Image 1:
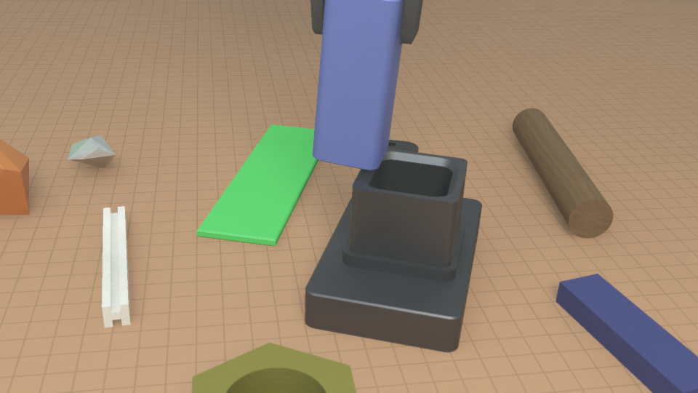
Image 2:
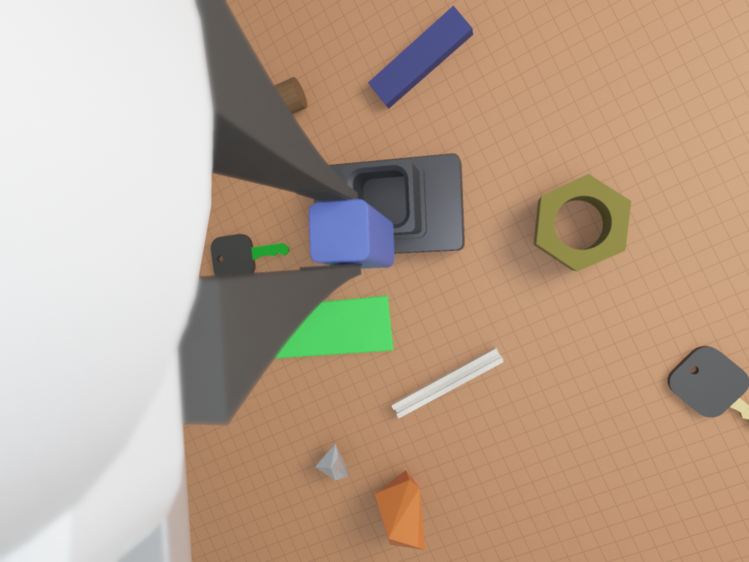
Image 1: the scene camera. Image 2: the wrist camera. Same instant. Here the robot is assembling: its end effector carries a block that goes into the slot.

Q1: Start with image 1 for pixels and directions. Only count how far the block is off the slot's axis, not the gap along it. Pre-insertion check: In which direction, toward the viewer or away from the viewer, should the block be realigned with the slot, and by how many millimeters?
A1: Toward the viewer, 7.5 mm
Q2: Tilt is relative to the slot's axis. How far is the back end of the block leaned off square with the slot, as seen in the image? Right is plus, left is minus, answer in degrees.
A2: 3°
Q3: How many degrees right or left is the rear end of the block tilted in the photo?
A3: 3° right.
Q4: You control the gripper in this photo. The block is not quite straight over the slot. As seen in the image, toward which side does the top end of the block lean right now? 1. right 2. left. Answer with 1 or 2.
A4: 1
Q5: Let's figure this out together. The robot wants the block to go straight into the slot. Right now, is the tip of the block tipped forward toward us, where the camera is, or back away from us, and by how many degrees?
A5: Back away from us, 2 degrees.
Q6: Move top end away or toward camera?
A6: away
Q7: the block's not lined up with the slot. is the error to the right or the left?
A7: to the left
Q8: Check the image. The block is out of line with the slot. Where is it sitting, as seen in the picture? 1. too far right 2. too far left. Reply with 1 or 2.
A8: 2
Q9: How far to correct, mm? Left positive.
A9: -20.2 mm
